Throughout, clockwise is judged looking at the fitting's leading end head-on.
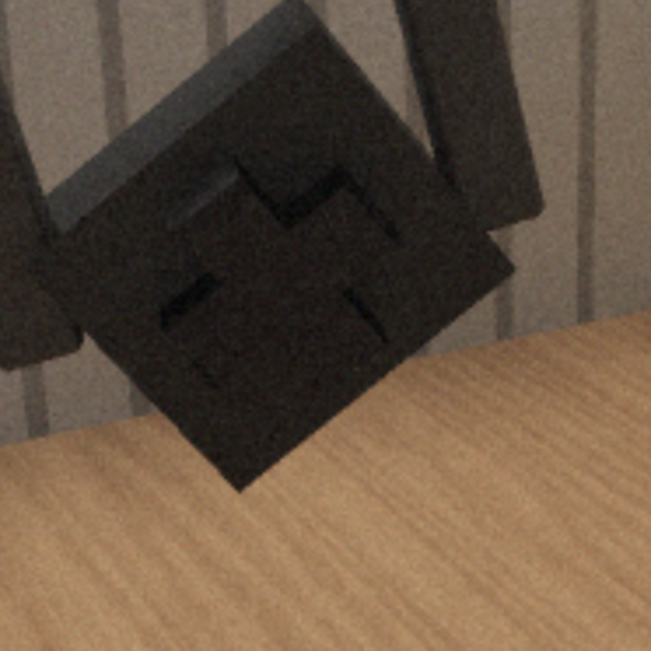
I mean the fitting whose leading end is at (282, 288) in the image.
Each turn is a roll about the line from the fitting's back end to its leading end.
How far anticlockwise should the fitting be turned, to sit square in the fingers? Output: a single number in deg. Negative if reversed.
-24
